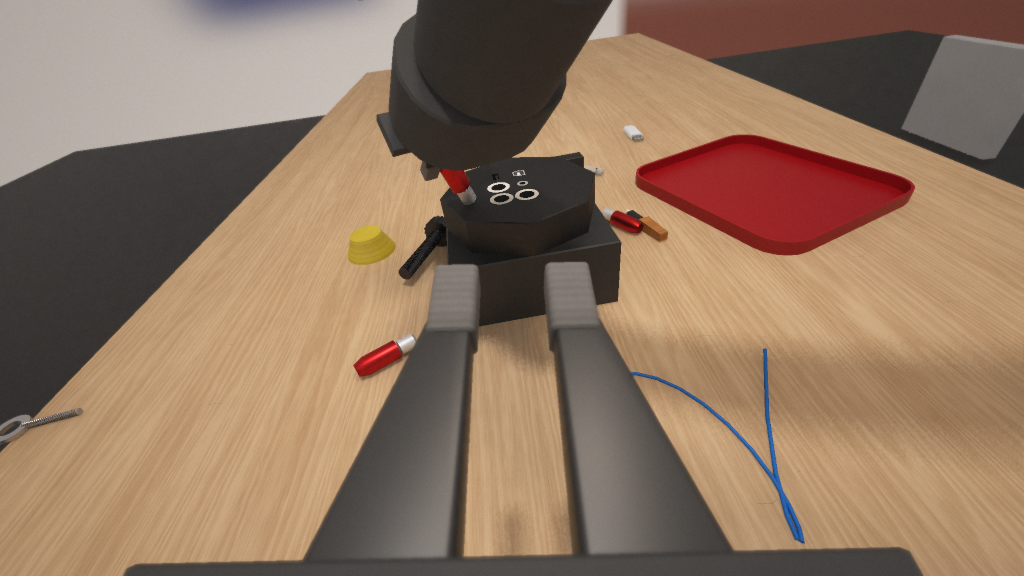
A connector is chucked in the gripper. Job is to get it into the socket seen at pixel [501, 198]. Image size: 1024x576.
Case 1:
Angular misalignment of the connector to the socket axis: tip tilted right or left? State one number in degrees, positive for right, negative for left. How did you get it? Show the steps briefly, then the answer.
Tip at [470, 201]
20 mm back along its center line: [457, 179]
If it were straight, that would be at [465, 174]
The difference has a component of 8.7 px left
At about 1.49 px/mm, that's 8.7 / 1.49 = 5.8 mm
Its top leans asin(5.8 / 20) = 17° that way, so its tip points right
Answer: 17
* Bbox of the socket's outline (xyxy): [493, 195, 509, 202]
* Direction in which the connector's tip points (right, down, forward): [0.37, 0.57, 0.73]
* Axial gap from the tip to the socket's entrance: 1.6 mm
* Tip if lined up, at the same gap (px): [501, 196]
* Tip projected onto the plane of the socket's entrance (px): [470, 203]
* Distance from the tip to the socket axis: 21.9 mm
